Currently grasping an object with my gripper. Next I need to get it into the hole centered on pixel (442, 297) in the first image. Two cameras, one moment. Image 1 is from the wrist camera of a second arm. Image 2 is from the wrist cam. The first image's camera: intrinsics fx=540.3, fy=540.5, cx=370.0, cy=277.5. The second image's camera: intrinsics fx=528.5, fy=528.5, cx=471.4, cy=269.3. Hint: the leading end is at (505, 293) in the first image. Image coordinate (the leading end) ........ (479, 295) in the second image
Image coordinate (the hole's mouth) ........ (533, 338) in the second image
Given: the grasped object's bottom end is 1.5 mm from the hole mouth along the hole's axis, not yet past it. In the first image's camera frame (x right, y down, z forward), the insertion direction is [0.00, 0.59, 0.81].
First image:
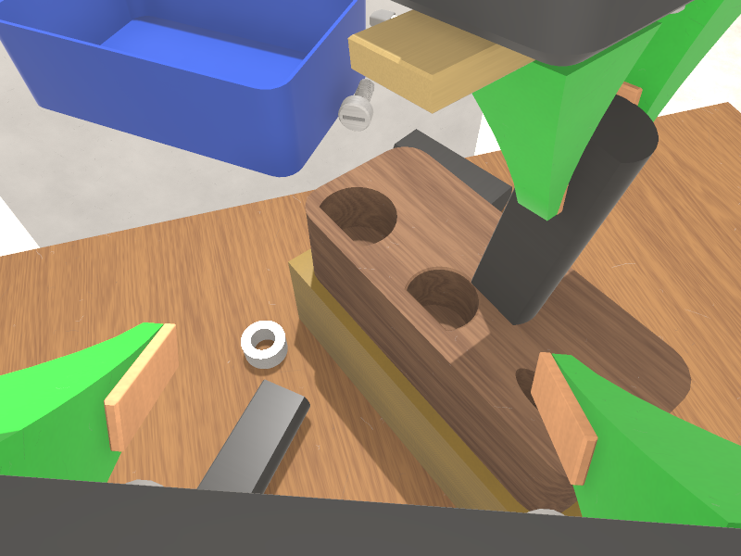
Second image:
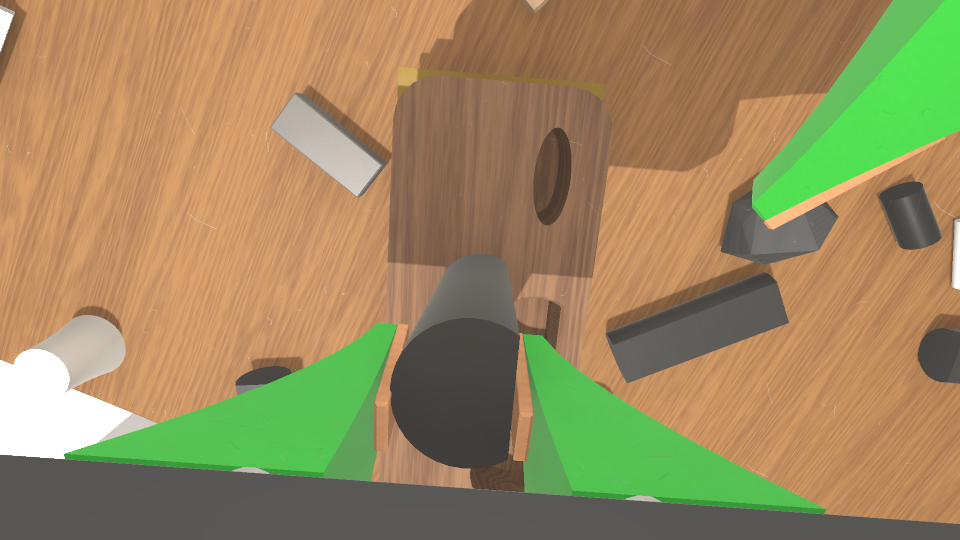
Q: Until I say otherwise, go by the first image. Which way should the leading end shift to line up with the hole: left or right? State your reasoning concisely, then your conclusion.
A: Leading end at (505, 293), hole at (442, 297)
Gap along the axis ≈ 1.5 mm
Pushed straight in, it lands at (504, 295)
Its miss has a component of 59.8 px right
Scale that way ≈ 2.94 px/mm
Offset = 59.8 / 2.94 = 20.3 mm
Final answer: Left
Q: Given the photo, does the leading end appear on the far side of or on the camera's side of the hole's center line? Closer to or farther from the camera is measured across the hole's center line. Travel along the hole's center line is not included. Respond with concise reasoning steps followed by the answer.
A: The first image: leading end at (505, 293), hole at (442, 297)
The second image: leading end at (479, 295), hole at (533, 338)
Let g be the gap along the axis, d the offset away from the first image's camera, and s the offset to the right in the first image
s ≈ 20.3 mm
In the first image it looks 5.7 mm out along the axis: 0.57 g + 0.82 d - 0.08 s = 5.7
In the second image it looks -12.1 mm across the axis (right is positive): -0.98 d - 0.22 s = -12.1
Solving: g = 1.6 mm, d = 7.8 mm
Final answer: Far side
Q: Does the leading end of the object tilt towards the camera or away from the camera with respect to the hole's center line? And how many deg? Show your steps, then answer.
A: Leading end at (505, 293)
50 mm back along its center line: (562, 196)
If it were straight, that would be at (543, 188)
The difference has a component of 2.9 px towards the camera
At about 2.56 px/mm, that's 2.9 / 2.56 = 1.1 mm
Its back end leans asin(1.1 / 50) = 1° that way, so its leading end points away from the camera
Final answer: Away, 1°
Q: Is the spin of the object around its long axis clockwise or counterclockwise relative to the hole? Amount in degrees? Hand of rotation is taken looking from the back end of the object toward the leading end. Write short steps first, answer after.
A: Across its leading end, its midline runs from (480, 268) to (531, 318)
Matched to the hole, that would run from (480, 268) to (531, 318)
So it's rolled about 0°
Final answer: 0°
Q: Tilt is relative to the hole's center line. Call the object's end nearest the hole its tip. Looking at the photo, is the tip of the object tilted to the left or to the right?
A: To the left.
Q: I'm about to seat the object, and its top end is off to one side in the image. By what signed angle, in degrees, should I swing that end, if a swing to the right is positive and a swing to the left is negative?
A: -6°
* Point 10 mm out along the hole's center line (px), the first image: (445, 280)
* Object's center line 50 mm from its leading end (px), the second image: (473, 346)
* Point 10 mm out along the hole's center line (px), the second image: (537, 351)
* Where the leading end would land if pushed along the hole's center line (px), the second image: (479, 293)
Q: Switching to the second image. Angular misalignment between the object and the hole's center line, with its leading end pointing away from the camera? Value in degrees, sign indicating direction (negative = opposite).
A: 6
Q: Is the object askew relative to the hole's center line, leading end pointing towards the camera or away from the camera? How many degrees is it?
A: Away, 6°
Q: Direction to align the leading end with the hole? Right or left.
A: Right
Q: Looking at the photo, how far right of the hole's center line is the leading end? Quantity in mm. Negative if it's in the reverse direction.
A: -13.9
